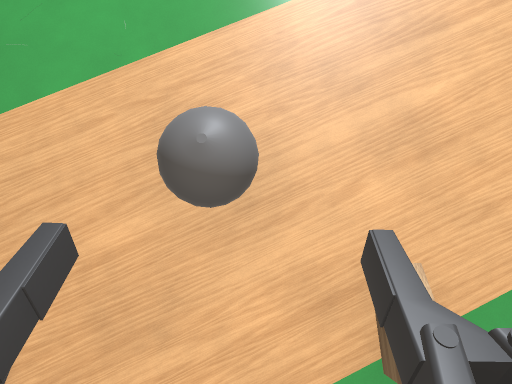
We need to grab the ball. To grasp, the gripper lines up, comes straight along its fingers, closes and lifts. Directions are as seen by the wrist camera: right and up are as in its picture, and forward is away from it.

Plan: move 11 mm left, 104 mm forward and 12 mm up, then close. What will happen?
A finger catches its edge, and pushes it aside.
